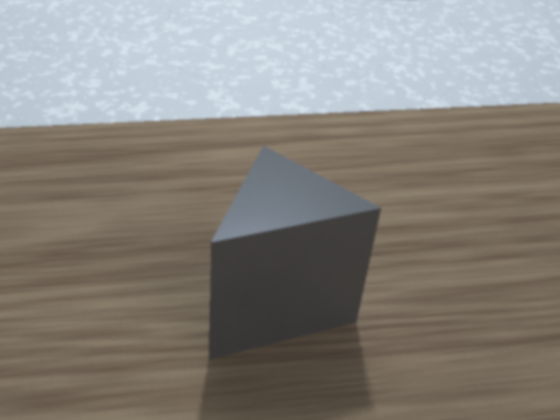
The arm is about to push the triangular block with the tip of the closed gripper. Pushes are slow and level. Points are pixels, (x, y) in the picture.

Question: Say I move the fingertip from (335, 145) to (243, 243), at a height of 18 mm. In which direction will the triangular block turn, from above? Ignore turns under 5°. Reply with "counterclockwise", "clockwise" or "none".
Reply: counterclockwise
